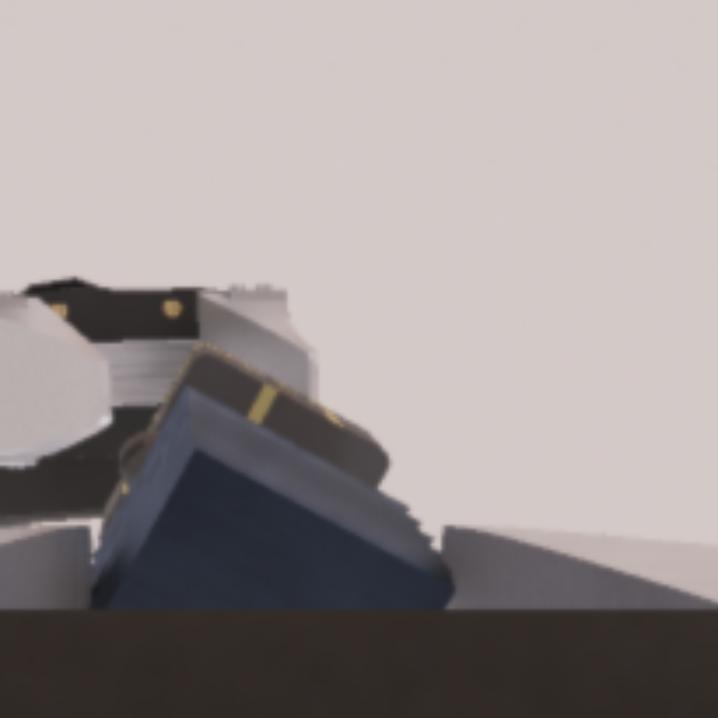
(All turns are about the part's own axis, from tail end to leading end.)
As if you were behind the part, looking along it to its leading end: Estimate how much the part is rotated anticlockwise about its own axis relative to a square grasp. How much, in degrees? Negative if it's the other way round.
-29

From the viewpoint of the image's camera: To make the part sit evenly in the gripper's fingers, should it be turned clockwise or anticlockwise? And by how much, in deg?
anticlockwise, 29°

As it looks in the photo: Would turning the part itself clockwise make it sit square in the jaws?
no
